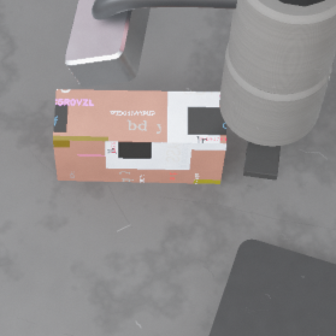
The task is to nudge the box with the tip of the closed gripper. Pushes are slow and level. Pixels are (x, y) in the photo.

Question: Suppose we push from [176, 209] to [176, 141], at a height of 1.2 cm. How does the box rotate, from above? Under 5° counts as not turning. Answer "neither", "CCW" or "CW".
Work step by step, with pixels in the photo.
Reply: In the photo, it goes mostly up.
The center of mass is at [139, 137]. Projected to the push's height, it's at [139, 148].
The push's line passes right of the center of mass.
Pushing up, right of the center of mass, turns it counterclockwise.
Answer: CCW
